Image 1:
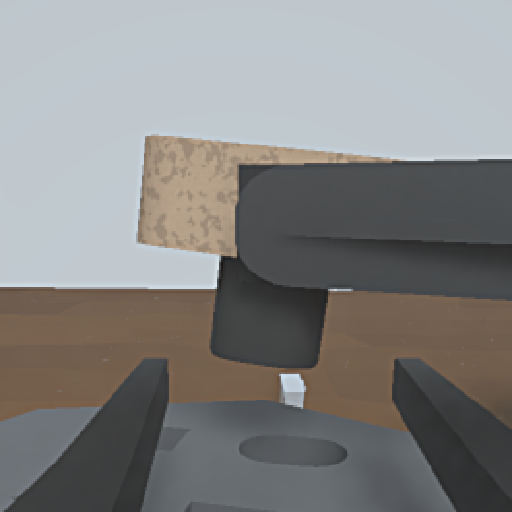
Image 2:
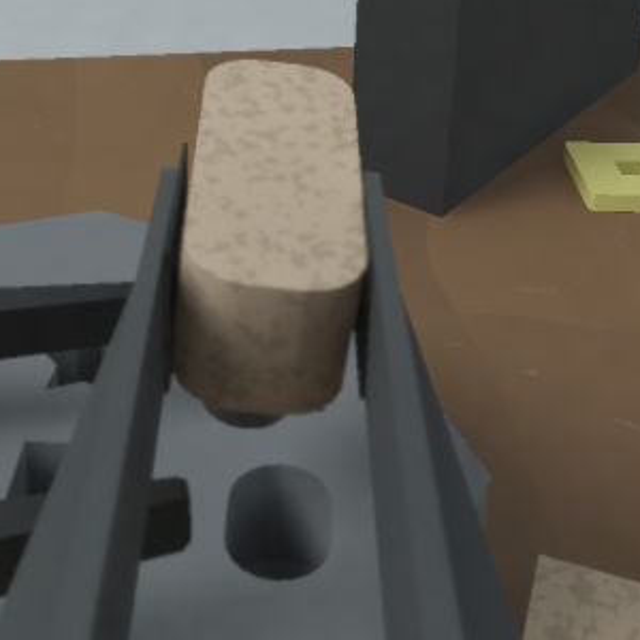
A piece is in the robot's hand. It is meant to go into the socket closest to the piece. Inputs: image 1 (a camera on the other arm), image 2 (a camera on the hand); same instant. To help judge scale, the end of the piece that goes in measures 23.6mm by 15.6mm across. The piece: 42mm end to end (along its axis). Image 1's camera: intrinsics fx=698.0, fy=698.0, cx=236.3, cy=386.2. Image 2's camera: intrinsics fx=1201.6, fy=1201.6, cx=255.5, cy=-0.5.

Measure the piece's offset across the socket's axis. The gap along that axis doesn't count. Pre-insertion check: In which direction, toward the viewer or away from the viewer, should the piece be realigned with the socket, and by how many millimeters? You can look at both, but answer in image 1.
Away from the viewer, 4.9 mm
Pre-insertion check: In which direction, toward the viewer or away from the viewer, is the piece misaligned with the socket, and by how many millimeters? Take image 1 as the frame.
Toward the viewer, 4.9 mm
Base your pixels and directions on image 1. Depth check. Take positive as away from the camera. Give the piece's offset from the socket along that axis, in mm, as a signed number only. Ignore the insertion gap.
-4.9
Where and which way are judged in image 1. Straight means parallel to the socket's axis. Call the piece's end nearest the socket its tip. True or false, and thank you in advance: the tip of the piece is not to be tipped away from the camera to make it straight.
False
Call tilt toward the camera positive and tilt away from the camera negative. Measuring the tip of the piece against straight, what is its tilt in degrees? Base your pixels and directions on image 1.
+5°
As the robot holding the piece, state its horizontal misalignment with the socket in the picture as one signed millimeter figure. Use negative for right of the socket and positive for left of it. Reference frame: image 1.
+7.1 mm
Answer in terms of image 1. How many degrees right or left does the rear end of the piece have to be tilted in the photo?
6° left.
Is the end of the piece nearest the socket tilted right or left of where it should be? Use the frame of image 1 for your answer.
left
